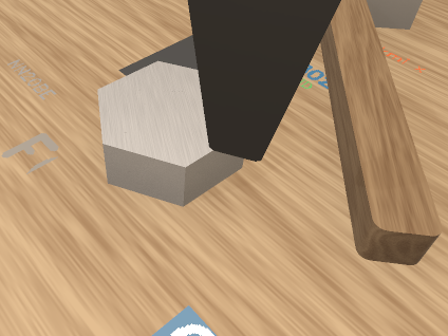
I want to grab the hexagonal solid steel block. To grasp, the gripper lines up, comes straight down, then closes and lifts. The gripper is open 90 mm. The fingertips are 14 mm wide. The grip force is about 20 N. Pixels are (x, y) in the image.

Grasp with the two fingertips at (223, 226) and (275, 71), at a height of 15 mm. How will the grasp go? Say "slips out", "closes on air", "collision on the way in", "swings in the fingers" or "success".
slips out
